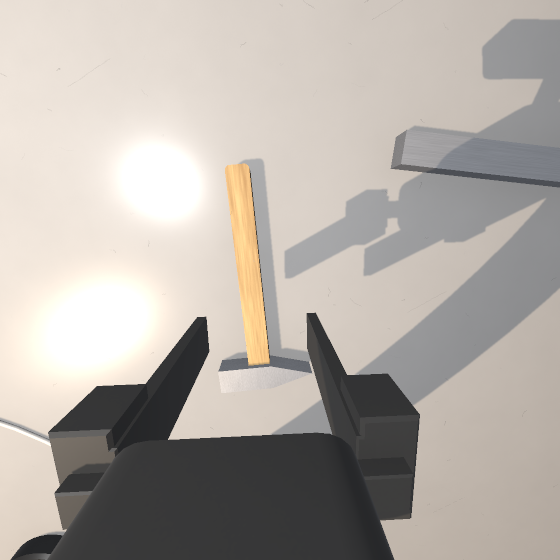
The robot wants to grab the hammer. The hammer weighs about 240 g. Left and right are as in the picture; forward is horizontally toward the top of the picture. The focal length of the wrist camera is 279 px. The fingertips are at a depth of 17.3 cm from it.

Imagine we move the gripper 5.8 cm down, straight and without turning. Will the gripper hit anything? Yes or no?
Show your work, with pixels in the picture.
Path of the gripper's tip: (257, 332) to (260, 305)
Height above the table: 7.8 cm to 2.0 cm
Nothing is in the way.
Answer: No
